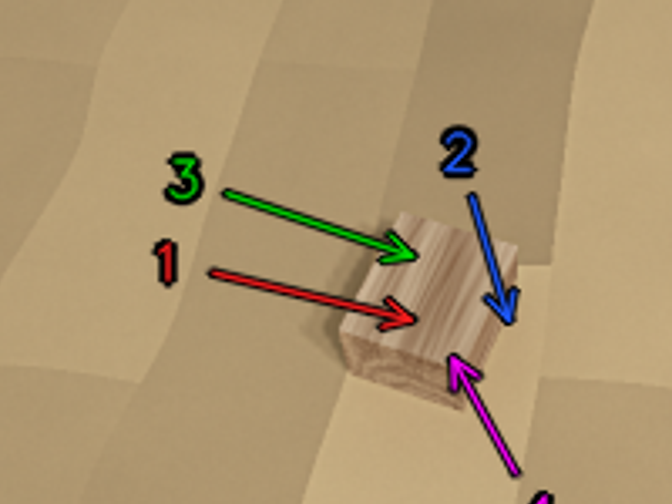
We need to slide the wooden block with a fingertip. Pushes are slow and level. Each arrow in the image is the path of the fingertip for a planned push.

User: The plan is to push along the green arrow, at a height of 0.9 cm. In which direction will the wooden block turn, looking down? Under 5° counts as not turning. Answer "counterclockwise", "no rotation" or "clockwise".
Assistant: clockwise

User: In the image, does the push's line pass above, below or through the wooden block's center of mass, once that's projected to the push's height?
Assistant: Above it

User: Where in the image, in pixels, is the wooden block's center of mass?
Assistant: (432, 310)

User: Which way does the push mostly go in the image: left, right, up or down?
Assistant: right
